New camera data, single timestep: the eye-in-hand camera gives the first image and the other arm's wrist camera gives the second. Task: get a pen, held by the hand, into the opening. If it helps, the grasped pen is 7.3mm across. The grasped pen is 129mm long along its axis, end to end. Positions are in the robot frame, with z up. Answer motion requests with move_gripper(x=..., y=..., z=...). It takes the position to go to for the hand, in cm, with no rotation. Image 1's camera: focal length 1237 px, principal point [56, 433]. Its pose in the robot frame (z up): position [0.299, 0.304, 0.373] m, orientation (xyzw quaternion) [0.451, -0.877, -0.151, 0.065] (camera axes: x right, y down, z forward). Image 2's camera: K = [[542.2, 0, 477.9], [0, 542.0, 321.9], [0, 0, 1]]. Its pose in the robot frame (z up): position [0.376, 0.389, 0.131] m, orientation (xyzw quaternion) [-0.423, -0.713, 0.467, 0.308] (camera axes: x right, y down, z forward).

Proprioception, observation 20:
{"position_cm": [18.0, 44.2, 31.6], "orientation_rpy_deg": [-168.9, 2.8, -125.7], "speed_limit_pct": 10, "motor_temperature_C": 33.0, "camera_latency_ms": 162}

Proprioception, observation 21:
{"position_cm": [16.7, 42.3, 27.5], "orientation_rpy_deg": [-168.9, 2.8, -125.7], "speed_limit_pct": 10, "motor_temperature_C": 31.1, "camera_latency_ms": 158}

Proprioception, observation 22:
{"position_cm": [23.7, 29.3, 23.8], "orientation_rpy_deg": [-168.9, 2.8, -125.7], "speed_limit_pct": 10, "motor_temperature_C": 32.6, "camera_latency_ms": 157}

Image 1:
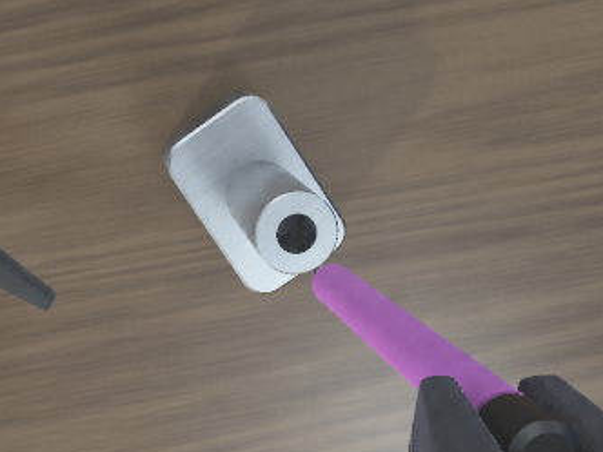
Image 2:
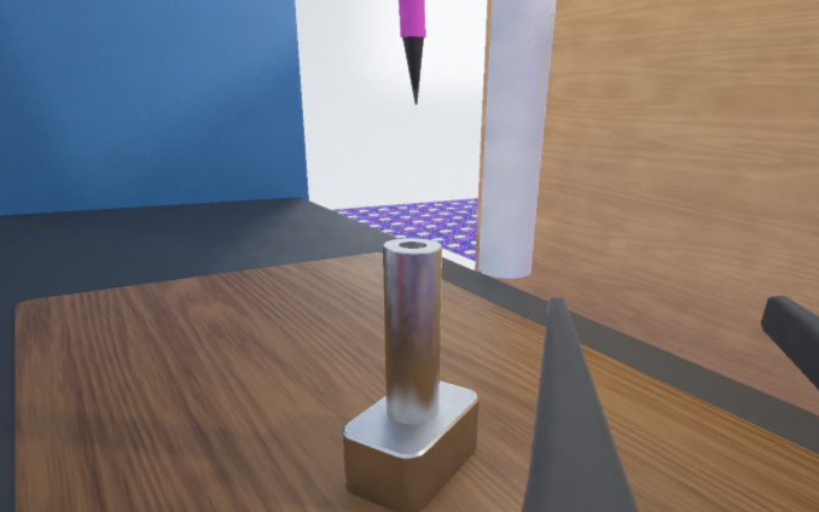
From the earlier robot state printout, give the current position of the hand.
[23.7, 29.3, 23.8]
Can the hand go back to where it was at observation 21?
move_gripper(x=16.7, y=42.3, z=27.5)
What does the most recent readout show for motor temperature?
32.6 C
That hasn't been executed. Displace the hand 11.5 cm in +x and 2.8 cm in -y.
move_gripper(x=35.2, y=26.5, z=23.8)
